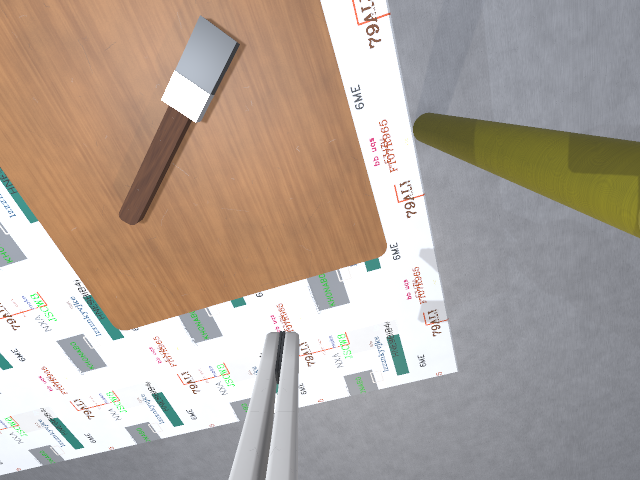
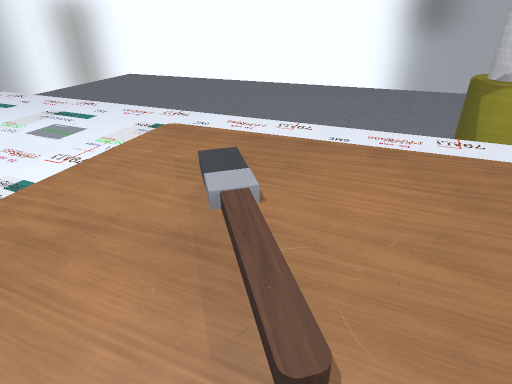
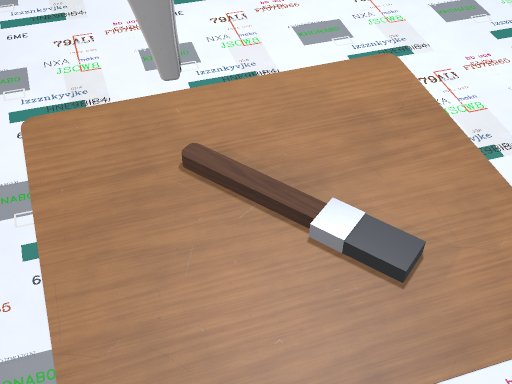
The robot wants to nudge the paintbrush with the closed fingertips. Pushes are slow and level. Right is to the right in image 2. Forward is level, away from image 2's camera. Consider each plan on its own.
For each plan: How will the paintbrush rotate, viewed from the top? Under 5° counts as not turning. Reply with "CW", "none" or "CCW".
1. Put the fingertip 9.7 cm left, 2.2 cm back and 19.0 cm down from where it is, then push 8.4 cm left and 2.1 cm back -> CCW
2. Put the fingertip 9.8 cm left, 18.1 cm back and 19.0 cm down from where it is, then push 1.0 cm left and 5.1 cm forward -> none
